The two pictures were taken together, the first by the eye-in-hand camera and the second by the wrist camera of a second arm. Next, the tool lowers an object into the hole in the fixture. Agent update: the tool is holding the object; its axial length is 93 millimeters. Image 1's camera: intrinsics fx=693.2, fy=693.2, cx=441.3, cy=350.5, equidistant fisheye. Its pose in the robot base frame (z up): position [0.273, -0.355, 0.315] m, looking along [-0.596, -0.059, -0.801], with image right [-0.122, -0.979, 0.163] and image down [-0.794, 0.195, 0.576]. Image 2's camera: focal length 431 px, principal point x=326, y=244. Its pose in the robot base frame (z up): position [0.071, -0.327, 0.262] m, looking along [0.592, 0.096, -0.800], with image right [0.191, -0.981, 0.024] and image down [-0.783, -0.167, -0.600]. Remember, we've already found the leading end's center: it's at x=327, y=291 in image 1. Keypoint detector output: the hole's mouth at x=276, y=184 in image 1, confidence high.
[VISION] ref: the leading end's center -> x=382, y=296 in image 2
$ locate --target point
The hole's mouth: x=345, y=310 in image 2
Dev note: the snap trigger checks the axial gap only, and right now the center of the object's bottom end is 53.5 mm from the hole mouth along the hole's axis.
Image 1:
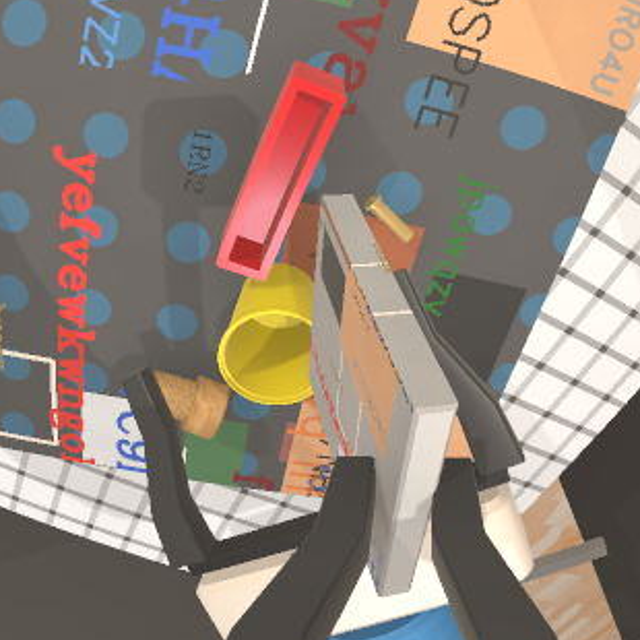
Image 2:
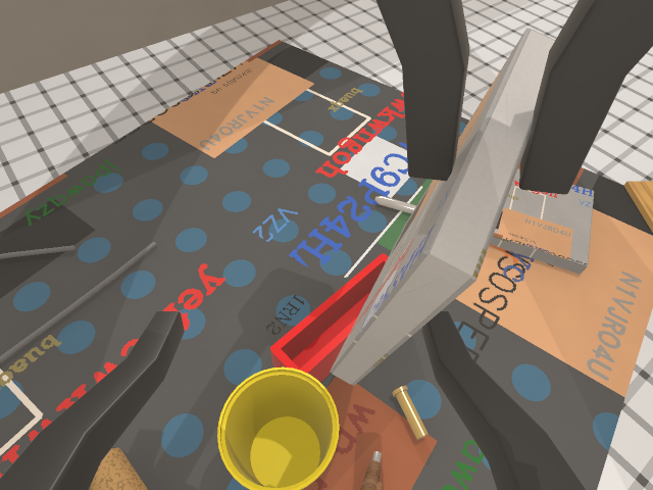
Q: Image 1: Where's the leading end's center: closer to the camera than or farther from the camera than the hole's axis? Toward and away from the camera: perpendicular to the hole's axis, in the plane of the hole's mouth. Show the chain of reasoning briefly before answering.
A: Image 1: leading end at x=327, y=291, hole at x=276, y=184
Image 2: leading end at x=382, y=296, hole at x=345, y=310
Let g be the gap along the axis, d the offset away from image 1's camera, and s the offset to the right in image 1
s ≈ 19.3 mm
In image 1 it looks 32.6 mm out along the axis: 0.37 g + 0.92 d - 0.09 s = 32.6
In image 2 it looks 7.1 mm out along the axis: 0.48 g - 0.84 d - 0.27 s = 7.1
Solving: g = 53.4 mm, d = 15.9 mm
So: Farther
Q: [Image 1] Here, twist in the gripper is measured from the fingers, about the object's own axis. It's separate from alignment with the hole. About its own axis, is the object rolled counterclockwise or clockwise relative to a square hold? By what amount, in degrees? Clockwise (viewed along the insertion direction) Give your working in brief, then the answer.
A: Across its leading end, its midline runs from x=315, y=292 to x=339, y=290
Square in the fingers, that would run from x=315, y=293 to x=339, y=288
So it's rolled about 10° clockwise
So: Clockwise, 10°
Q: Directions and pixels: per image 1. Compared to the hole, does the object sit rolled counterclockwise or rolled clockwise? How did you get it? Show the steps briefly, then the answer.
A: Across its leading end, its midline runs from x=315, y=292 to x=339, y=290
Matched to the hole, that would run from x=316, y=288 to x=338, y=293
So it's rolled about 19° counterclockwise
So: Counterclockwise
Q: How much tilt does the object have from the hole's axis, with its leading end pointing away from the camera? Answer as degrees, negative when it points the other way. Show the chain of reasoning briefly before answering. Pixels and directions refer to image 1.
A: Leading end at x=327, y=291
50 mm back along its center line: x=365, y=394
If it were straight, that would be at x=332, y=385
The difference has a component of 11.1 px farther from the camera
At about 2.88 px/mm, that's 11.1 / 2.88 = 3.9 mm
Its tail end leans asin(3.9 / 50) = 4° that way, so its leading end points closer to the camera
So: -4
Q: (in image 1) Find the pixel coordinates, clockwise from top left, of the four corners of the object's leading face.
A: x=323, y=194, x=349, y=194, x=331, y=371, x=309, y=373
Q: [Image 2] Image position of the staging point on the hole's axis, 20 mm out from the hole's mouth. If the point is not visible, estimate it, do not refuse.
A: x=347, y=290
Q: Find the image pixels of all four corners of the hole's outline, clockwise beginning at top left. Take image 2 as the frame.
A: x=280, y=348, x=383, y=260, x=402, y=275, x=299, y=368
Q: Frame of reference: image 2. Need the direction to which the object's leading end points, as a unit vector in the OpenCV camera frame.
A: [-0.16, 0.47, 0.87]
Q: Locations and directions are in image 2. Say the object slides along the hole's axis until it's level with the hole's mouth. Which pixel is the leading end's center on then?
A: x=368, y=351
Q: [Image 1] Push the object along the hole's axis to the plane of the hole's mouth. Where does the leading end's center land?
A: x=324, y=223
